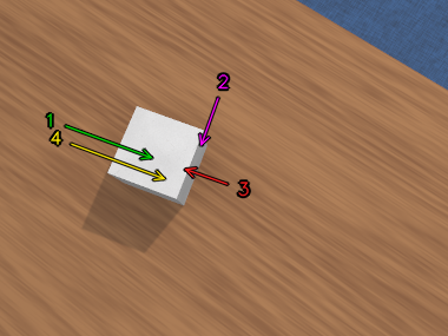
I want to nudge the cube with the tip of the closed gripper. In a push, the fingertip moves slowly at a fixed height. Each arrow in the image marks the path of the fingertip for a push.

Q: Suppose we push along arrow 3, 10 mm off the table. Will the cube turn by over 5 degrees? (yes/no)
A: no
